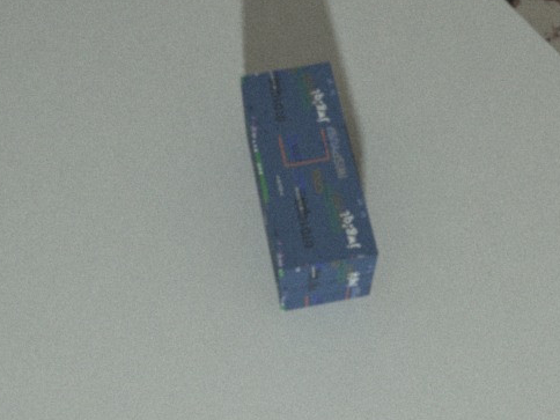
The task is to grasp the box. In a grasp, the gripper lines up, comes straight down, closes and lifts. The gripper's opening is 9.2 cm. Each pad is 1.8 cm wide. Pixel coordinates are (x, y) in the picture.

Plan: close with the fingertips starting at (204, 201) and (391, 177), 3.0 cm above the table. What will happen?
It's held firmly, and lifts cleanly.
